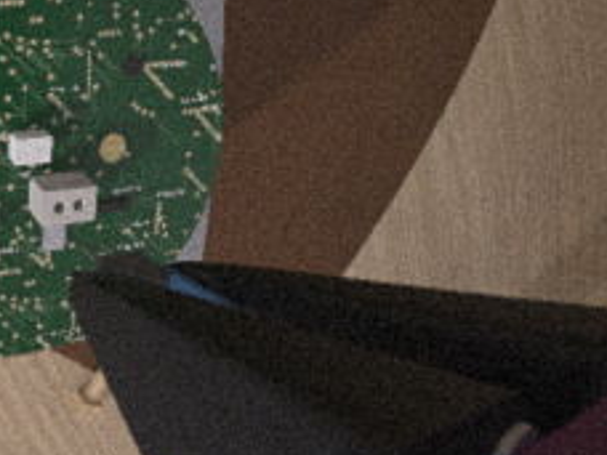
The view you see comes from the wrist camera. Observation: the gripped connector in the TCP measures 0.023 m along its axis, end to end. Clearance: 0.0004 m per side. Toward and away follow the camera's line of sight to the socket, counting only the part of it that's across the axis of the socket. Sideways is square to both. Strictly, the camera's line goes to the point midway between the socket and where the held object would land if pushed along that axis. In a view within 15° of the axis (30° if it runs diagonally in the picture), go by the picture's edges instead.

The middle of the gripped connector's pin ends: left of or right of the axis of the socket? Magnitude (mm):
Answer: Left, 1.1 mm

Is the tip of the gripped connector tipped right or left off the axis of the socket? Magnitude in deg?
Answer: Left, 4°
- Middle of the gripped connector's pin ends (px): (94, 244)
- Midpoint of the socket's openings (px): (69, 206)
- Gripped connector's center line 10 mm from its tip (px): (115, 264)
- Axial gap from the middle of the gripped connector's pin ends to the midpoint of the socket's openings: 20.3 mm
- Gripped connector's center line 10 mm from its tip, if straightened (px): (111, 264)
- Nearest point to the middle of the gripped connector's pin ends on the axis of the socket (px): (99, 242)
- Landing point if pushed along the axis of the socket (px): (65, 208)
